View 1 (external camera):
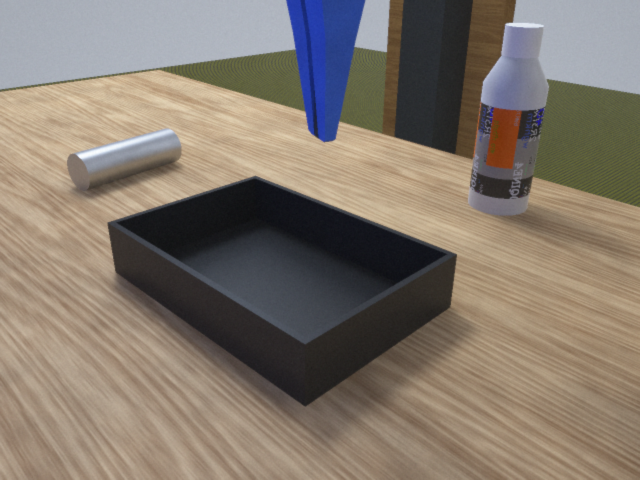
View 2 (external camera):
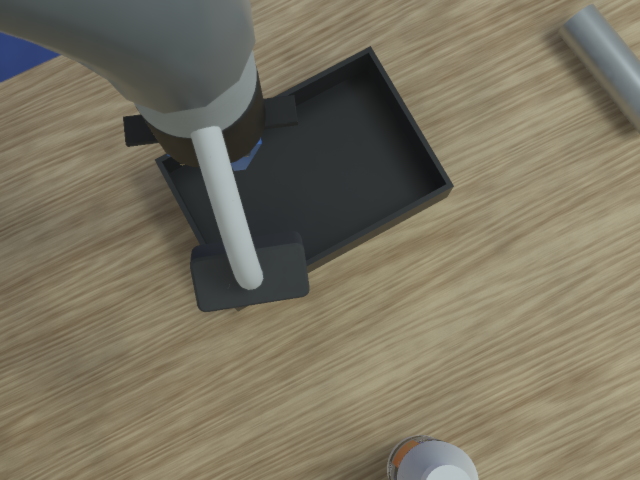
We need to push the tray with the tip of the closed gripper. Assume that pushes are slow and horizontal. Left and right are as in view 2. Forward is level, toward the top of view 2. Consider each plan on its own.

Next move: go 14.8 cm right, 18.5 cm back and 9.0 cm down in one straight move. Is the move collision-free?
No

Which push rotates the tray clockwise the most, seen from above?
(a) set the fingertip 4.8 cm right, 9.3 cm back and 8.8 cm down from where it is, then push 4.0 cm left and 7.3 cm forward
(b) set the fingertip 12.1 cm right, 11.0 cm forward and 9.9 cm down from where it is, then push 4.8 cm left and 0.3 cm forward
(a)

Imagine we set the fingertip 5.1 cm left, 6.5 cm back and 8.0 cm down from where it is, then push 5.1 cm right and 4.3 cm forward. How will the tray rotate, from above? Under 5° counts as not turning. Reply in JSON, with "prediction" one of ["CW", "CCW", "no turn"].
{"prediction": "no turn"}

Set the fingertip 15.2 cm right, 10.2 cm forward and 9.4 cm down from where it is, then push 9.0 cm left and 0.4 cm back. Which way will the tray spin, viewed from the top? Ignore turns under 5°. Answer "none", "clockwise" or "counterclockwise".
counterclockwise

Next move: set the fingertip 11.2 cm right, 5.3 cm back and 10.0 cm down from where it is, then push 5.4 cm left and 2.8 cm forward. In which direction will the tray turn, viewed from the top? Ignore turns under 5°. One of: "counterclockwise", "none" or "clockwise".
clockwise

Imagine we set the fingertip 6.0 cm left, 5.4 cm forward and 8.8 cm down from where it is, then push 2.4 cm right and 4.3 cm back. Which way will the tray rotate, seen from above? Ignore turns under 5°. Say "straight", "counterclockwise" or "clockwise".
counterclockwise

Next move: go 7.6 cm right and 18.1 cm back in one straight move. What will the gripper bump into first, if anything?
Nothing

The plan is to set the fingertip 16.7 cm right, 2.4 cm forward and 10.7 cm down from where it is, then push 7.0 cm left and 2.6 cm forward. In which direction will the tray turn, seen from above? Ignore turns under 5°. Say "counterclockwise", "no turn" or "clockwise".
counterclockwise

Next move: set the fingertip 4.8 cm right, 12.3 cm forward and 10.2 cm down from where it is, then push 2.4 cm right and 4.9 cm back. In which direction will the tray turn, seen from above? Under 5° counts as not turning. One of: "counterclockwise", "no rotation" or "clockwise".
clockwise

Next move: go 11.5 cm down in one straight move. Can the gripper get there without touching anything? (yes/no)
no
